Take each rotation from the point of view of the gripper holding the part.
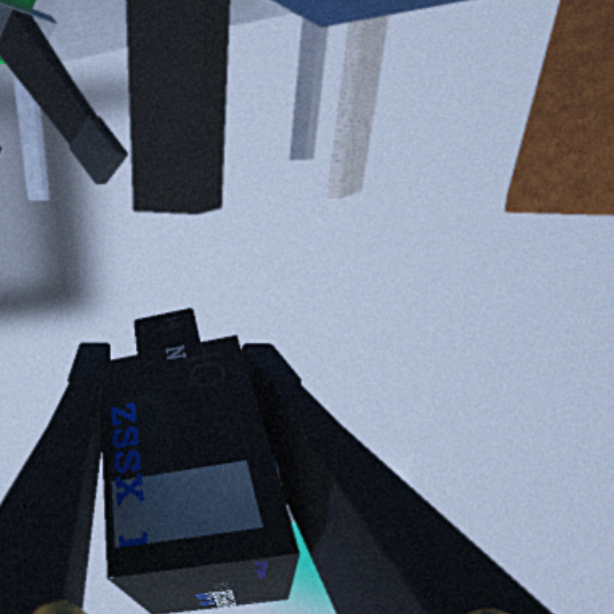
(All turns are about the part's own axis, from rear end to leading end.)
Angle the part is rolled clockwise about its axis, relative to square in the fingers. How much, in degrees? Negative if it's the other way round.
-13
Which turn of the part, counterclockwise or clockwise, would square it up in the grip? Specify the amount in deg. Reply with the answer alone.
clockwise, 13 deg
